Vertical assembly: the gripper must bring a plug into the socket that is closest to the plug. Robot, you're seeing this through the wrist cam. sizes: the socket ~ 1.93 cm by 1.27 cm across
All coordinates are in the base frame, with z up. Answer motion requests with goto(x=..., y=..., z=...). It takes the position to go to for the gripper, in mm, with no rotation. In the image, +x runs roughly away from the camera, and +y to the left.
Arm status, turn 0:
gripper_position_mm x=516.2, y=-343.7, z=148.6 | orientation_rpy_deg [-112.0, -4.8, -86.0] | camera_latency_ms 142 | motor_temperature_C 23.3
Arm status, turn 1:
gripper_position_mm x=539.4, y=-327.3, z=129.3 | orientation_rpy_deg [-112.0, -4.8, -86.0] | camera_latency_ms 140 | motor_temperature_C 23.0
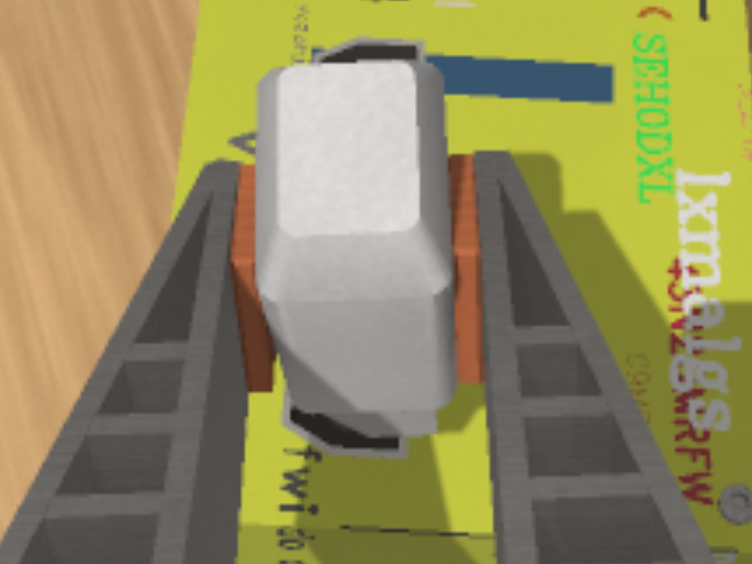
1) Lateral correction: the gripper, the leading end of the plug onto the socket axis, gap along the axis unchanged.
goto(x=542.7, y=-324.0, z=129.3)
